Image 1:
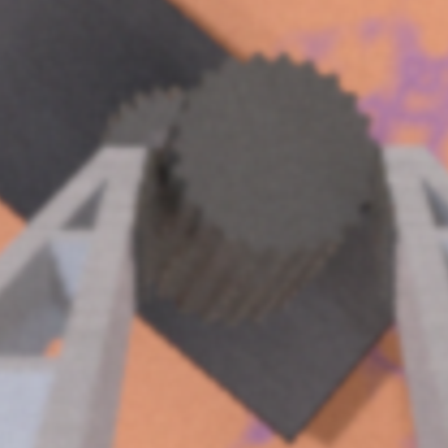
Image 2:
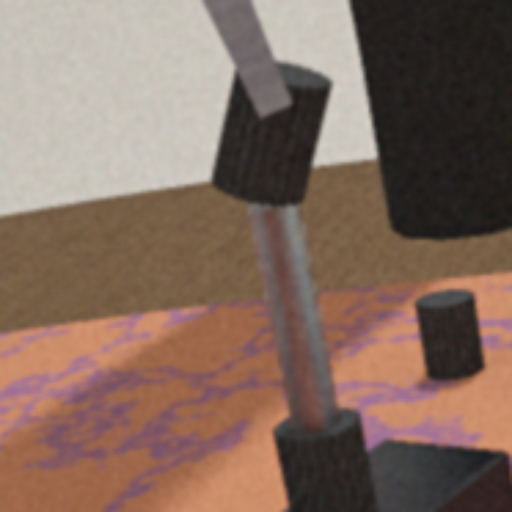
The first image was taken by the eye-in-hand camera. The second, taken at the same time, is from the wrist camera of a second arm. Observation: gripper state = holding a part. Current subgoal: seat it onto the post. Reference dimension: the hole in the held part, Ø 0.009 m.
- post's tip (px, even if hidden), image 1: (191, 203)
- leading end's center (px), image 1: (225, 232)
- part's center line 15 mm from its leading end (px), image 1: (263, 173)
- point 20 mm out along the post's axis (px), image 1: (203, 227)
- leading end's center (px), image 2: (257, 189)
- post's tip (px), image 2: (273, 203)
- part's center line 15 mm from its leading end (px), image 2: (277, 101)
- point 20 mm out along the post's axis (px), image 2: (251, 84)
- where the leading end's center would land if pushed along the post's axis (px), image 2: (261, 208)
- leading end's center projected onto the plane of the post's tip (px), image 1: (222, 228)
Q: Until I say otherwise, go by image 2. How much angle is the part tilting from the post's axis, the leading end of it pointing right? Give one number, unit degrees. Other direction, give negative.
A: -22
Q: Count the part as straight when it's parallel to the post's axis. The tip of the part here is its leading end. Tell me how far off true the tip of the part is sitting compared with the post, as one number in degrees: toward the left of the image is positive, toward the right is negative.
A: 22°
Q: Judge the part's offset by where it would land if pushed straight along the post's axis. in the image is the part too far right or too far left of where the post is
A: too far left
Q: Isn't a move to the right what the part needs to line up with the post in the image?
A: Yes
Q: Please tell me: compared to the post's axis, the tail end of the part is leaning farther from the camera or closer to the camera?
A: closer
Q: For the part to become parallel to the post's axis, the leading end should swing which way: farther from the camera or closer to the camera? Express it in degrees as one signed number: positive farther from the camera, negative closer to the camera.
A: -9
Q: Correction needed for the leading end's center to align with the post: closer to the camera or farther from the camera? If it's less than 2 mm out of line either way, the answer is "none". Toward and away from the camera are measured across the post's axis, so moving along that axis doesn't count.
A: farther
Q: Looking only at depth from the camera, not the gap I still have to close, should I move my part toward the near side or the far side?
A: Toward the far side.
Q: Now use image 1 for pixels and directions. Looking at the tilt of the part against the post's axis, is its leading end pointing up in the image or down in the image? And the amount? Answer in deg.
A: down, 22°
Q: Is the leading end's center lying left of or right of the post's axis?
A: right
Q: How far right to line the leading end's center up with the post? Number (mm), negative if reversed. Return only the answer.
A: -2.6
